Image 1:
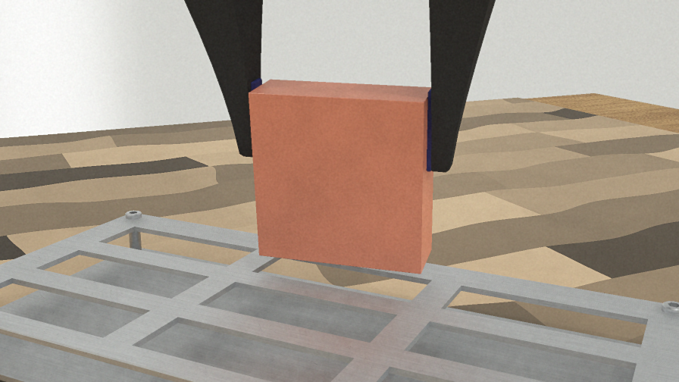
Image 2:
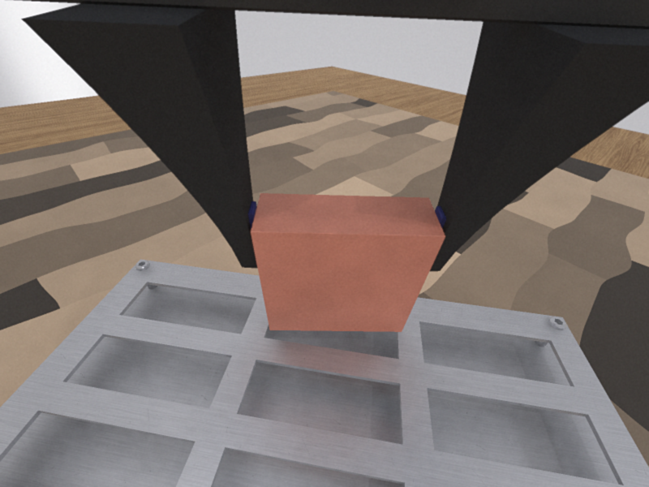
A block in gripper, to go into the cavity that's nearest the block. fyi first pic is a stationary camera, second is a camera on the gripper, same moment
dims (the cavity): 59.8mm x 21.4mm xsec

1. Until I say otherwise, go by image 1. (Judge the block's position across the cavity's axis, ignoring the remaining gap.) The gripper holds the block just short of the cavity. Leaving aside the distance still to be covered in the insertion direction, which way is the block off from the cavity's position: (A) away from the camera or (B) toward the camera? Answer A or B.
A
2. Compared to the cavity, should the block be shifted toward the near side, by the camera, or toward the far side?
Toward the near side, 3 mm.
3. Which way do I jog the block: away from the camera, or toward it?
toward
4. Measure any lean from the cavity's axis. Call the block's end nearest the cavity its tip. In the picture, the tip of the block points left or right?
right
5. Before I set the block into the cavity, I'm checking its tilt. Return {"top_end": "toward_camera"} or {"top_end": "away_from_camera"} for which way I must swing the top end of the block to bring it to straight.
{"top_end": "away_from_camera"}
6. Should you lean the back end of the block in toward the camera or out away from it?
away
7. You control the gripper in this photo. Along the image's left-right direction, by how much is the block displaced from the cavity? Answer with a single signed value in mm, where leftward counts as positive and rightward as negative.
-2 mm
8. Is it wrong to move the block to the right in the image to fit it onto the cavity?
Yes
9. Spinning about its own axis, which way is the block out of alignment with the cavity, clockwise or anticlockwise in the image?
It's out anticlockwise.
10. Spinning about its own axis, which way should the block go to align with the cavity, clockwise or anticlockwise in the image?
It should go clockwise.
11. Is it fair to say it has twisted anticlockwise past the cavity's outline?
Yes
